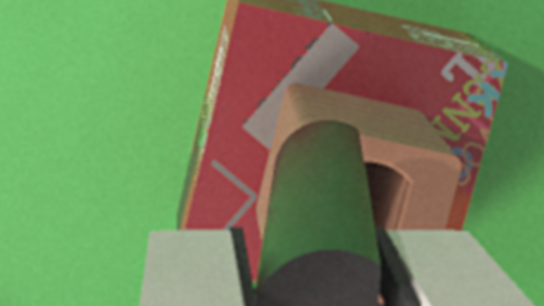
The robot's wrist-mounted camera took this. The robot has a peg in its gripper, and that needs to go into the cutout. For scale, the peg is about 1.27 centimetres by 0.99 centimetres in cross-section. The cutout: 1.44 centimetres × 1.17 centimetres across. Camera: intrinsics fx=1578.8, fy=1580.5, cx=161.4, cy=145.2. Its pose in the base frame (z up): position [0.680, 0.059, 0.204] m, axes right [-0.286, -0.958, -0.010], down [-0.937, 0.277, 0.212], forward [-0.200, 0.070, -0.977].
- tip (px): (327, 173)
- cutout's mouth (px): (363, 218)
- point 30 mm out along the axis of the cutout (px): (396, 291)
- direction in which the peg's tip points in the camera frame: [0.10, -0.17, 0.98]
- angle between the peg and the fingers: 6.5°
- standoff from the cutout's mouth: 8.9 mm
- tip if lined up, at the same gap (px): (372, 237)
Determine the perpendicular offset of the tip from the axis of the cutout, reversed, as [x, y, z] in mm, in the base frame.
[-9.1, -3.0, 0.0]
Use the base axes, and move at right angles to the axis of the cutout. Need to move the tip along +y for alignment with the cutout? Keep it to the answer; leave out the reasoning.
no
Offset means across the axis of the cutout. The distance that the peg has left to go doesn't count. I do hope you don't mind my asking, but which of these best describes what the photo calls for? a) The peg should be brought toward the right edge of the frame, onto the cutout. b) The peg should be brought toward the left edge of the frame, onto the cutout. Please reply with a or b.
a
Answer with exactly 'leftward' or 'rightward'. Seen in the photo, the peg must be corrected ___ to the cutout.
rightward
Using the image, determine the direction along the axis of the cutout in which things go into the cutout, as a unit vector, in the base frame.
[0.00, 0.00, -1.00]
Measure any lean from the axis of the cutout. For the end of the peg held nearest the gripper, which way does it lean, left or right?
left
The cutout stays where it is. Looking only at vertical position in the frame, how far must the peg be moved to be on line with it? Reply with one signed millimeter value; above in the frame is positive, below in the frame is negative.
-7.9 mm
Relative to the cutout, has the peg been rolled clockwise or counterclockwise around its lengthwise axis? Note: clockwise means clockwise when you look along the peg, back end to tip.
counterclockwise
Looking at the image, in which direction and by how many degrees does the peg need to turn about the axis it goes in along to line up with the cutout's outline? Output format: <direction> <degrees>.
clockwise 12.7
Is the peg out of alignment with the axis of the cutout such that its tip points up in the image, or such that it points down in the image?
down
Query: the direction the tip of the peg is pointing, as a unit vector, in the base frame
[-0.07, -0.07, -1.00]
